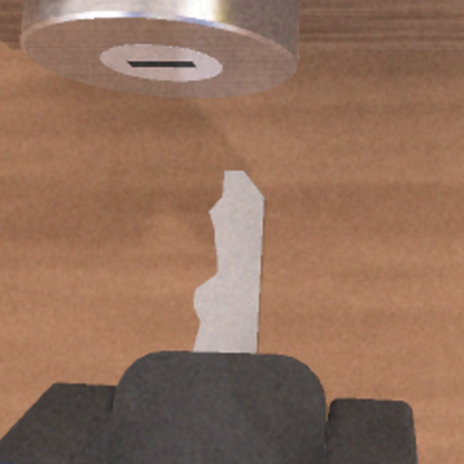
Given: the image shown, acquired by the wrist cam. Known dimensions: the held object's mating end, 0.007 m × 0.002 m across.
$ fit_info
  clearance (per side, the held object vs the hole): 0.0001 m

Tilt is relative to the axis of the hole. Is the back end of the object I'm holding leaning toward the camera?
Yes.
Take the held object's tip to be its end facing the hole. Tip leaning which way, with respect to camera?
Away from the camera.
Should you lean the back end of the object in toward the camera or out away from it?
away
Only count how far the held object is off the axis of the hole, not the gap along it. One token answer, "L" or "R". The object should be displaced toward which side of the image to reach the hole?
L
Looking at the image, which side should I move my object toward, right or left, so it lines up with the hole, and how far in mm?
Left, 8.8 mm
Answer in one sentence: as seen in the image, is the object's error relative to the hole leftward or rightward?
Its error is rightward.
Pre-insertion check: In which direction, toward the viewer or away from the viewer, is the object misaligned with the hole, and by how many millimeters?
Away from the viewer, 4.7 mm
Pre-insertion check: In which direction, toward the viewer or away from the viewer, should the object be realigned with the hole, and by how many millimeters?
Toward the viewer, 4.7 mm
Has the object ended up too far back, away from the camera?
Yes
